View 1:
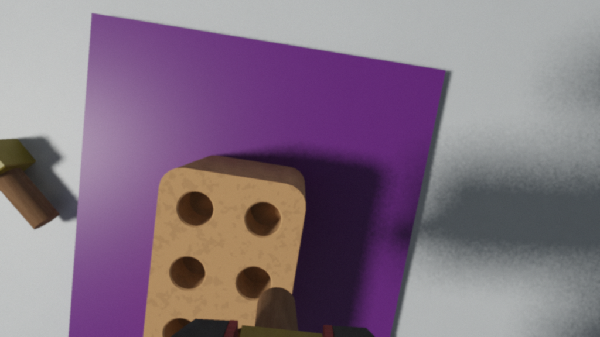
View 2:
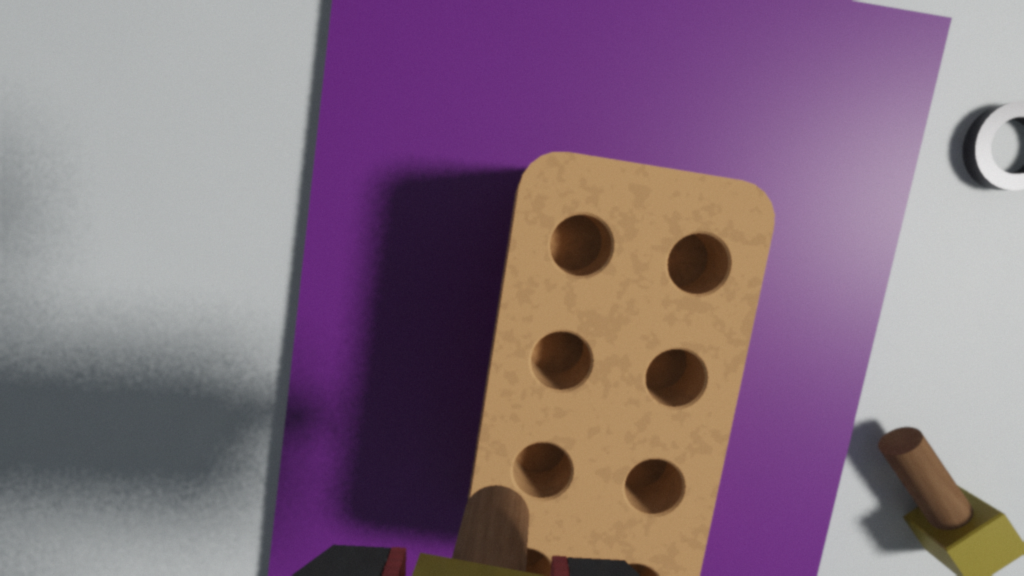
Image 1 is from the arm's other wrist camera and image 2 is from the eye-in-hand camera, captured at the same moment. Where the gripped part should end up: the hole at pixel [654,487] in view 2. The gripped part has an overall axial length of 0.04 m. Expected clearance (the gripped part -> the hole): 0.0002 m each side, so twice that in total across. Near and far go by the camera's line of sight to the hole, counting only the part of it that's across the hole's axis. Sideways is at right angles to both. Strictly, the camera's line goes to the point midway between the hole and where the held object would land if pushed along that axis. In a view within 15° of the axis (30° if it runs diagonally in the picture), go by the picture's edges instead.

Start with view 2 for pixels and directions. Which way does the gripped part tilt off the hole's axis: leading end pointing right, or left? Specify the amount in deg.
4° right
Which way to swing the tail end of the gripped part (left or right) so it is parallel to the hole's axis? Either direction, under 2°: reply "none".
right
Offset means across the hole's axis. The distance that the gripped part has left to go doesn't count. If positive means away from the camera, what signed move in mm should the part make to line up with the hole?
+10.4 mm
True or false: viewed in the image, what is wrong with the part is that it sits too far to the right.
False
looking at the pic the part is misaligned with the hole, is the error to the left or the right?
to the left
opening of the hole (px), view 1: [187, 273]
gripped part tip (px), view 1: [276, 305]
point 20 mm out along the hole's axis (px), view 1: [164, 304]
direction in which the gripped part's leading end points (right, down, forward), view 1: [-0.07, -0.11, 0.99]
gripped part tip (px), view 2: [497, 515]
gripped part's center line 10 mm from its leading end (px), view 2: [491, 549]
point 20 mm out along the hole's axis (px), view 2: [684, 543]
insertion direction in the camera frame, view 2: [-0.01, -0.13, 0.99]
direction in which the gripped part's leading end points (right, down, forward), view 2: [0.07, -0.15, 0.99]
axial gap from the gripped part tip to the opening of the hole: 15.5 mm
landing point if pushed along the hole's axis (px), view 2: [498, 475]
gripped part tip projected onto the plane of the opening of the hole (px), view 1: [279, 281]
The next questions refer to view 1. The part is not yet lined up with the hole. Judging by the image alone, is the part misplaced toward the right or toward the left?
Toward the right
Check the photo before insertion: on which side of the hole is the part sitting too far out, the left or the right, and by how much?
The right, 29.5 mm
